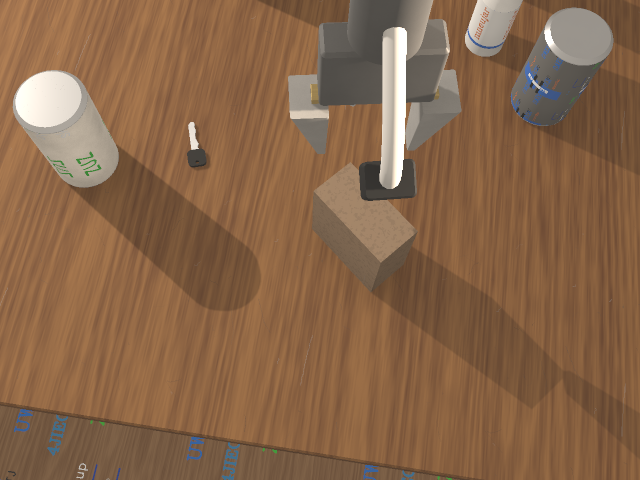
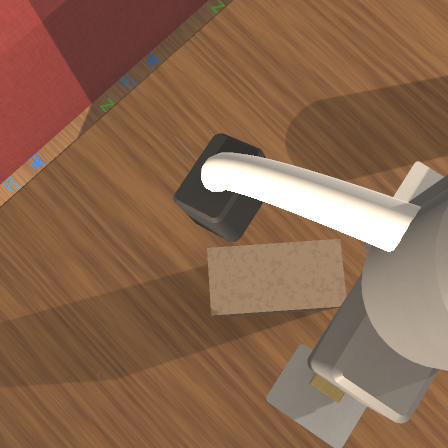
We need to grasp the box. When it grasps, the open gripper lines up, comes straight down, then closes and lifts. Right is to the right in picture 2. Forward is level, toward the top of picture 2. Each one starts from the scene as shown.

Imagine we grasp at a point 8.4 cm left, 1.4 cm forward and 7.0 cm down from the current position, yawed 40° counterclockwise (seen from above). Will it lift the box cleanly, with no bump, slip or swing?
Yes

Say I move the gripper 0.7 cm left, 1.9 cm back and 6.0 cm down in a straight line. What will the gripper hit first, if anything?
The box

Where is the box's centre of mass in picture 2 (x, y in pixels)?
(271, 282)
